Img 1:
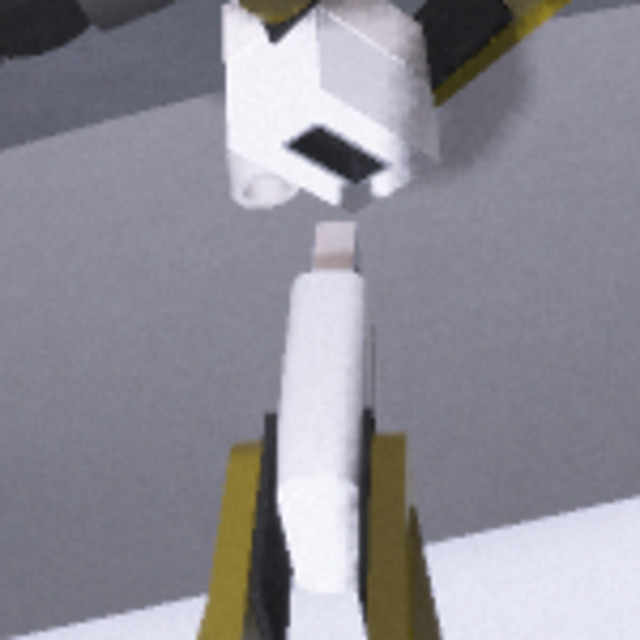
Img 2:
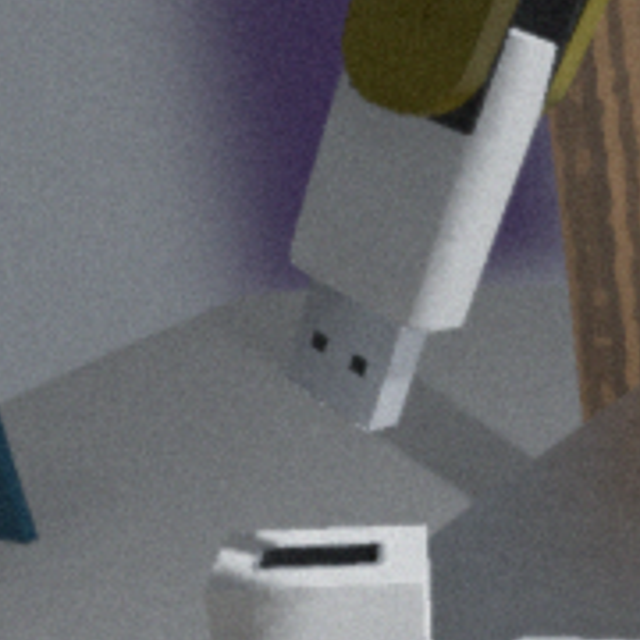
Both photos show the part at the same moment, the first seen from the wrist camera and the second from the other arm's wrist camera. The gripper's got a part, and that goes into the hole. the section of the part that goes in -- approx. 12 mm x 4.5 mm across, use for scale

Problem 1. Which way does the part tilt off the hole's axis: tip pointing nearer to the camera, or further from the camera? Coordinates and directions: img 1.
Further
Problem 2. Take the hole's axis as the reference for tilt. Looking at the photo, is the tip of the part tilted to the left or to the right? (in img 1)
To the right.
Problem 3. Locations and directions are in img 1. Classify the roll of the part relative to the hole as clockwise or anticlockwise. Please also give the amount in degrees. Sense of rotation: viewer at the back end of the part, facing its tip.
37 deg clockwise
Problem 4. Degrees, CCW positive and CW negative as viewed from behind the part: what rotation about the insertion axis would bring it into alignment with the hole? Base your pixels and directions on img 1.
37°
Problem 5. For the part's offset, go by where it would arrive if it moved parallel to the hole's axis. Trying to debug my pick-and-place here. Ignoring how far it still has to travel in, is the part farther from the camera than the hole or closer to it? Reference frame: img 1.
Closer
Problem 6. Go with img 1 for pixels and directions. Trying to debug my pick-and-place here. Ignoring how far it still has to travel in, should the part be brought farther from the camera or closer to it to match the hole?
Farther
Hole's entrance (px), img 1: [337, 155]
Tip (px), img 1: [341, 262]
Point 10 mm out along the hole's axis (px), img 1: [344, 223]
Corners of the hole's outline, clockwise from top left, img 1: [286, 145], [318, 125], [387, 166], [355, 184]
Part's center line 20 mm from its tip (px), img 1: [333, 386]
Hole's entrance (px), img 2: [319, 556]
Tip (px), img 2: [339, 401]
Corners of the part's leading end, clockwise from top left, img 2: [282, 378], [312, 371], [397, 425], [368, 433]
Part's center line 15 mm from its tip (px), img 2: [381, 263]
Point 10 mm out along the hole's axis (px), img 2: [311, 468]
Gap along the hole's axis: 17.7 mm
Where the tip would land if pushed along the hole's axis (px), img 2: [350, 562]
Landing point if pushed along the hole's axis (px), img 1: [329, 137]
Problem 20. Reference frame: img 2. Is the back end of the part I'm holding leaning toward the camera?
Yes.
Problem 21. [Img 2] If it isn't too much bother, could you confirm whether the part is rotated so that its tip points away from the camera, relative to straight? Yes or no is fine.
Yes
